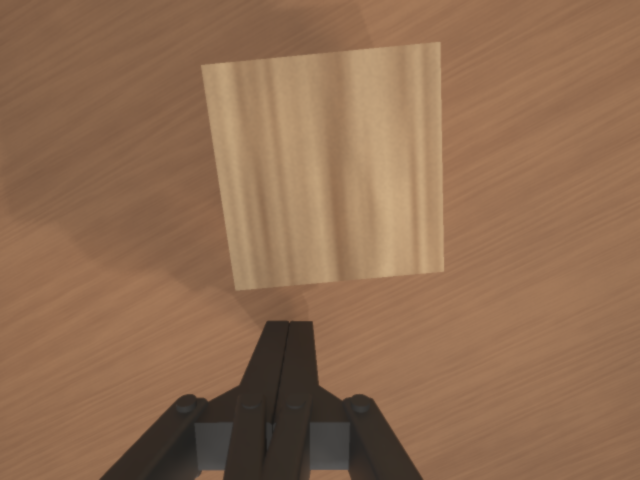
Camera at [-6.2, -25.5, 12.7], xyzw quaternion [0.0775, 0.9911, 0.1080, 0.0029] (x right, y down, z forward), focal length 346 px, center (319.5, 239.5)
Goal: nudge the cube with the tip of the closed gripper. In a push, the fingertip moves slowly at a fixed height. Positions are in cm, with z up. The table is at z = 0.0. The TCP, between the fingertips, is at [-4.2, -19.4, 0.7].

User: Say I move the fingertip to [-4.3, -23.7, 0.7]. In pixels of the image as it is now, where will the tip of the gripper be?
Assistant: [272, 224]

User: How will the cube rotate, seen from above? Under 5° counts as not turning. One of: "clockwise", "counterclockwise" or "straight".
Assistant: clockwise

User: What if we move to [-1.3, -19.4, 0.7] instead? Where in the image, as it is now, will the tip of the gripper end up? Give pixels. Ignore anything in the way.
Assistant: [214, 347]
